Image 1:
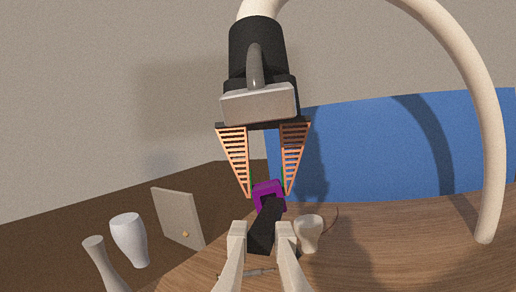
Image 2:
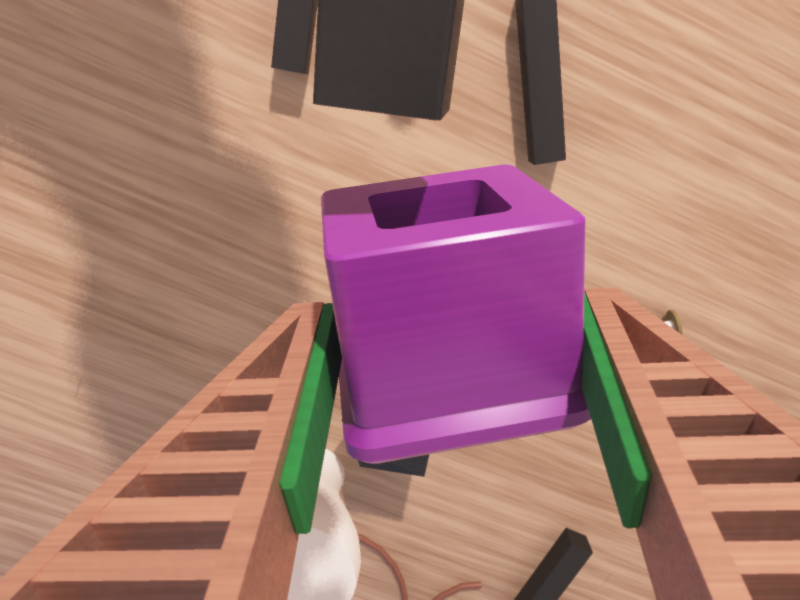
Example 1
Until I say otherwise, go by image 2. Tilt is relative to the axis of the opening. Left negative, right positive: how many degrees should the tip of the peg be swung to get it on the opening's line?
13°
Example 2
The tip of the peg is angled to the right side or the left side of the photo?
It is angled to the left side.
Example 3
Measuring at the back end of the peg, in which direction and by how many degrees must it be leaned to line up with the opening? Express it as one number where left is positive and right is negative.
+13°
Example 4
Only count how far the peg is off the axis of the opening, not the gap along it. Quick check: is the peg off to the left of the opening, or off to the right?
It's off to the left.
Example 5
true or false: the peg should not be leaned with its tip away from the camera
false
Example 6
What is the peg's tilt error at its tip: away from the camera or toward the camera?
The tip is off by 2° toward the camera.
